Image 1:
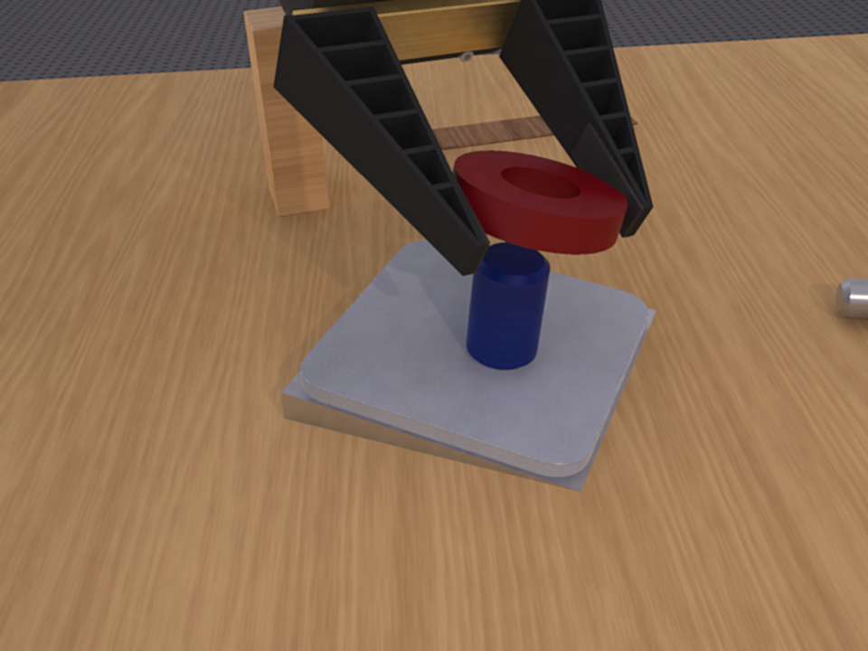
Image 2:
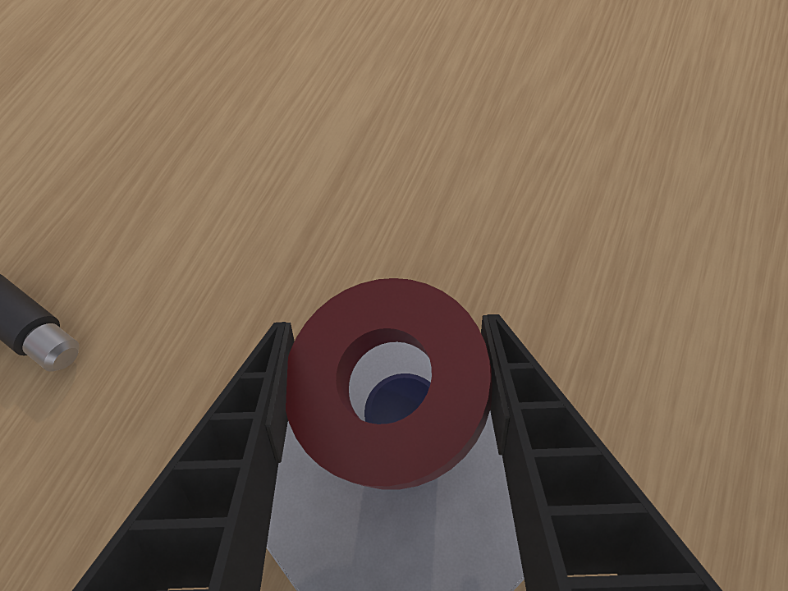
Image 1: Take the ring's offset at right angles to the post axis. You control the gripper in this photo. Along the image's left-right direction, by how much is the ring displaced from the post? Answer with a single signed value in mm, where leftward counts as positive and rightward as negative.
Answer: -3.7 mm
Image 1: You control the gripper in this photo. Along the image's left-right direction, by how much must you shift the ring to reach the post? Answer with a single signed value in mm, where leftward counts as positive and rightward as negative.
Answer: +3.7 mm
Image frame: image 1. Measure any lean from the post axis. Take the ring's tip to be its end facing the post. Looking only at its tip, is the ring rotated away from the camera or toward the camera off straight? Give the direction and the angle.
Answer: Toward the camera, 10°
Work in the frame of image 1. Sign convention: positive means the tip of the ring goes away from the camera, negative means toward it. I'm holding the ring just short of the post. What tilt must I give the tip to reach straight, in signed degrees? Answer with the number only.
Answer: 10
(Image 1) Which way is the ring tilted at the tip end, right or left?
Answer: Left
